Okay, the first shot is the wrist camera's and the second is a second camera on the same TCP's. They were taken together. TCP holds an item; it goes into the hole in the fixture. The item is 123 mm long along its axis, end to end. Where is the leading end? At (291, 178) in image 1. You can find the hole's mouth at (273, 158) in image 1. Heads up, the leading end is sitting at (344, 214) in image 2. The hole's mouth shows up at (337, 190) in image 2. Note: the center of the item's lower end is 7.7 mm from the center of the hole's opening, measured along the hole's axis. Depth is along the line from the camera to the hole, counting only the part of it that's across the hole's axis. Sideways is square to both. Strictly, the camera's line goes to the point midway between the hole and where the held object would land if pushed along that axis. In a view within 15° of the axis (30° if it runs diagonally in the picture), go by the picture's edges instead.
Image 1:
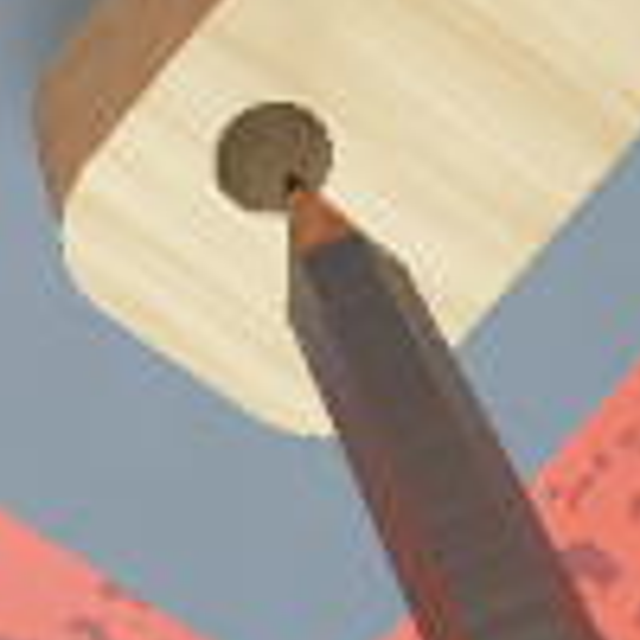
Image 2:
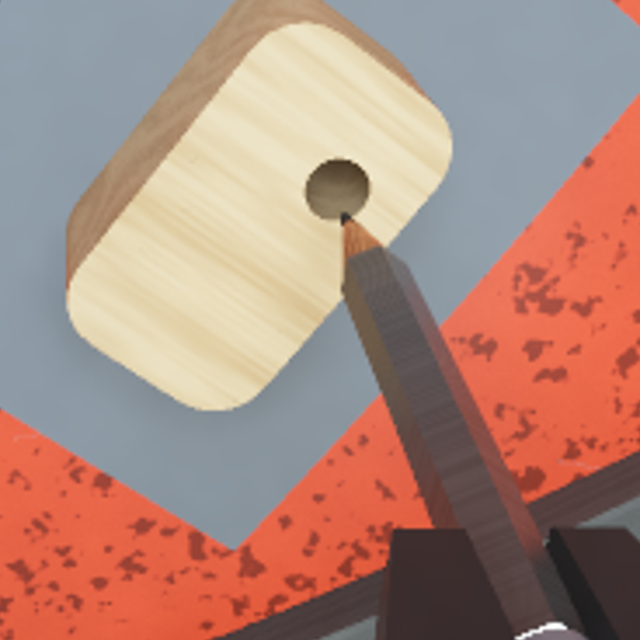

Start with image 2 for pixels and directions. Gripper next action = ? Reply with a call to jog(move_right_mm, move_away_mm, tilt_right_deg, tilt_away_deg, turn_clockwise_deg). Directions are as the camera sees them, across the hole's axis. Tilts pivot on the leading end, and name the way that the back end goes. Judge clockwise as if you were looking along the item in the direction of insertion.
jog(0.7, -1.0, 0, -1, 0)
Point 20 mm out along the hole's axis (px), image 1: (315, 248)
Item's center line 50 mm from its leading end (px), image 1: (418, 442)
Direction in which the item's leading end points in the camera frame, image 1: [0.02, -0.39, 0.92]
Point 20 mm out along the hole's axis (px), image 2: (360, 237)
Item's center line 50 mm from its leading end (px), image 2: (412, 364)
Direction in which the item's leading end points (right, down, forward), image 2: [0.02, -0.41, 0.91]
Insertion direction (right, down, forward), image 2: [0.02, -0.40, 0.92]
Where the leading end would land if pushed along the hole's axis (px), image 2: (336, 197)
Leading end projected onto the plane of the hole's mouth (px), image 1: (275, 146)
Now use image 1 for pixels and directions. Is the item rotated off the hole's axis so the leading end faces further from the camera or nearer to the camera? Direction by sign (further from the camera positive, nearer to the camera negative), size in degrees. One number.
0.5
